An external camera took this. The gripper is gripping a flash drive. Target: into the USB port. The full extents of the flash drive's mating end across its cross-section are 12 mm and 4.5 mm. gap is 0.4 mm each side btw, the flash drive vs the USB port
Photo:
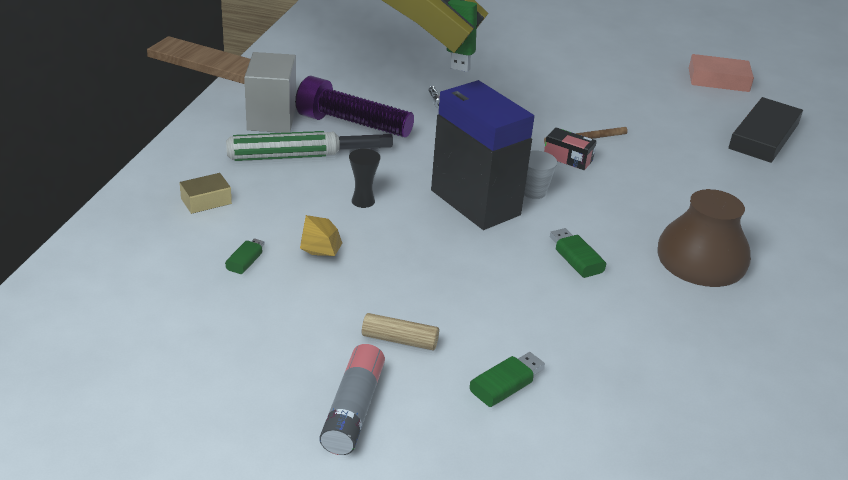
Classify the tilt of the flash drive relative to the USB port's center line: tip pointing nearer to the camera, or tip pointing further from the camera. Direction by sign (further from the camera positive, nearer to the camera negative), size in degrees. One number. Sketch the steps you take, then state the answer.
If it were straight, the flash drive would be seen about 64° from end-on
It's seen about 68° from end-on
Its rear end leans 68 - 64 = 4° further from the camera, so its tip points nearer to the camera
So: -4

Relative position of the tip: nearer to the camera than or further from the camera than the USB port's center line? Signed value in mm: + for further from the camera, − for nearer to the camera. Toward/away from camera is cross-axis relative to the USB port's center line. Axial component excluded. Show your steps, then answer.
Tip at [460, 69], USB port at [460, 95]
Gap along the axis ≈ 17.3 mm
Pushed straight in, it lands at [458, 93]
Its miss has a component of 2.3 px further from the camera
Scale that way ≈ 0.72 px/mm
Offset = 2.3 / 0.72 = 3.2 mm
So: 3.2

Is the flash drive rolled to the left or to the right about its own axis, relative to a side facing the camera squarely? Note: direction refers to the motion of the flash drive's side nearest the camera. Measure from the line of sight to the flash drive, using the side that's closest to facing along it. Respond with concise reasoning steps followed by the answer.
Across its tip, its midline runs from [452, 67] to [469, 70]
Square to the camera, that would run from [451, 69] to [469, 69]
So it's rolled about 24° to the left
So: Left

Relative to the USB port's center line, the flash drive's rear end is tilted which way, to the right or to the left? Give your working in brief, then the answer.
Tip at [460, 69]
30 mm back along its center line: [461, 24]
If it were straight, that would be at [464, 25]
The difference has a component of 2.9 px to the left
At about 1.6 px/mm, that's 2.9 / 1.6 = 1.8 mm
Its rear end leans asin(1.8 / 30) = 3° that way, so its tip points to the right
So: Left

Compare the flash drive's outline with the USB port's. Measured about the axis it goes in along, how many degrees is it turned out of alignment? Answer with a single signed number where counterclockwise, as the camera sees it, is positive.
+26 degrees

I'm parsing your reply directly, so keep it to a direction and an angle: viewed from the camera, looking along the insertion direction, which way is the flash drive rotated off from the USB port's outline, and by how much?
counterclockwise 26°

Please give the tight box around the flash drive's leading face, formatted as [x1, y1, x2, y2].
[450, 66, 470, 72]

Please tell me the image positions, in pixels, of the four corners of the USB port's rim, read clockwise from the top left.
[450, 92], [457, 90], [469, 99], [463, 100]

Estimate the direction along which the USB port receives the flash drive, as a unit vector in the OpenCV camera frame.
[-0.07, 0.80, 0.59]

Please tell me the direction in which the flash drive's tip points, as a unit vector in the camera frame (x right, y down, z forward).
[-0.01, 0.85, 0.53]

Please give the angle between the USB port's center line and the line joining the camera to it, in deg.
62

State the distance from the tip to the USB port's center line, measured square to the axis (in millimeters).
3.5
